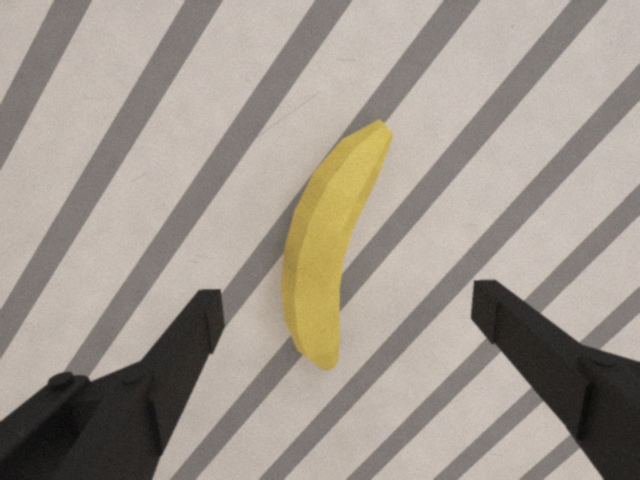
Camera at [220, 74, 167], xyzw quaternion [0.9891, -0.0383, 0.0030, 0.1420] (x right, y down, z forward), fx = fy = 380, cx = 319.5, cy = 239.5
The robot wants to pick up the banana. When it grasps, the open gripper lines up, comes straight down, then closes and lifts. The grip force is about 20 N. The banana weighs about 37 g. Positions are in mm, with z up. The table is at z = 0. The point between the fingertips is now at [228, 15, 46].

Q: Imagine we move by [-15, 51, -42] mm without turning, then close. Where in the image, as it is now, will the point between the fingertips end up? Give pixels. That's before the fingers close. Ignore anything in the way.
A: [297, 149]

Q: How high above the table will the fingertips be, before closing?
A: 3 mm

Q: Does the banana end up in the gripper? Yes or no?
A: Yes
